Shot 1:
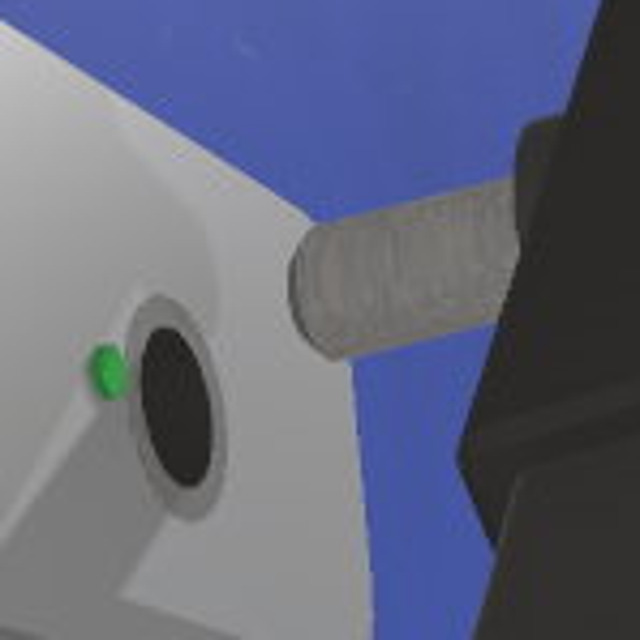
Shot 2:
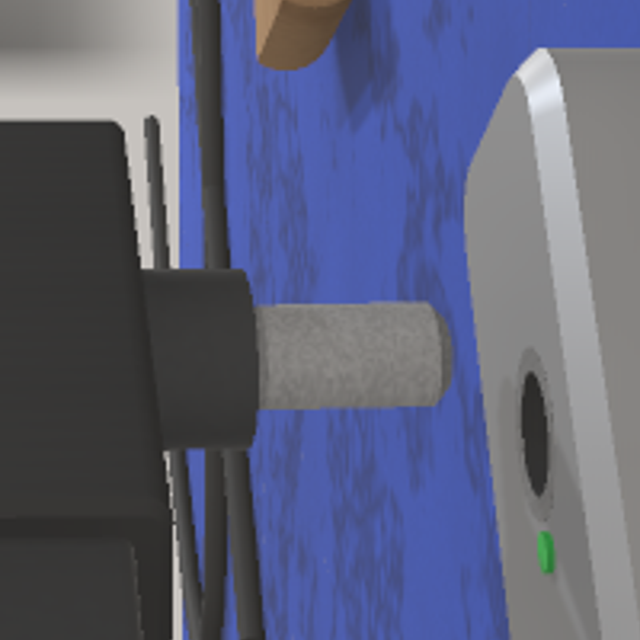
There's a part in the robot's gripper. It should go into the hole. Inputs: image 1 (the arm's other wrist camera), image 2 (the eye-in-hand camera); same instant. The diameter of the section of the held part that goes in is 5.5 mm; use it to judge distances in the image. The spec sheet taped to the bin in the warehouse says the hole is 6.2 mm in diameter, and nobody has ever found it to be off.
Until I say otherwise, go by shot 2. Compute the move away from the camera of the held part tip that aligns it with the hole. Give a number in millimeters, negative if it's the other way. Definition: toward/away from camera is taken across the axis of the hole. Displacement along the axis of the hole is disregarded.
-6.2
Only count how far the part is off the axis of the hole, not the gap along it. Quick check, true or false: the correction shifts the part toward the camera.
True
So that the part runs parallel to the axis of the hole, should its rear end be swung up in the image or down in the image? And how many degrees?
up, 1°
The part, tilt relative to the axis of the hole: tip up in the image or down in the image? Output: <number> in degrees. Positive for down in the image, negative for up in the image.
-1
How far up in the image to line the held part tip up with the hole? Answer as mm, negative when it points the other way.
-4.1
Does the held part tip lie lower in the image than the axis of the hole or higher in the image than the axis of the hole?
higher
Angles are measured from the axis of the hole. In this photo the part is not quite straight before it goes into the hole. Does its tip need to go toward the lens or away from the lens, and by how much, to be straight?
Toward the lens, 4°
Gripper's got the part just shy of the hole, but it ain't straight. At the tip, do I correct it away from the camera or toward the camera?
Toward
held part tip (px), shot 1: [308, 298]
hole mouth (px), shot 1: [176, 407]
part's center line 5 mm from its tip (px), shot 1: [421, 269]
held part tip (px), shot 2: [443, 353]
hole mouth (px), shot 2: [535, 433]
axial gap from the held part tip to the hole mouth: 3.3 mm
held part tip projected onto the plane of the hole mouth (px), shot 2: [504, 353]
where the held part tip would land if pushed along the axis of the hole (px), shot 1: [232, 320]
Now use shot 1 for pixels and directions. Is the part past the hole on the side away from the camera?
Yes
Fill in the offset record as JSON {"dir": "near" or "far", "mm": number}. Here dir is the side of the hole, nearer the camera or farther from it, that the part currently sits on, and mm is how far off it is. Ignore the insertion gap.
{"dir": "far", "mm": 6.9}
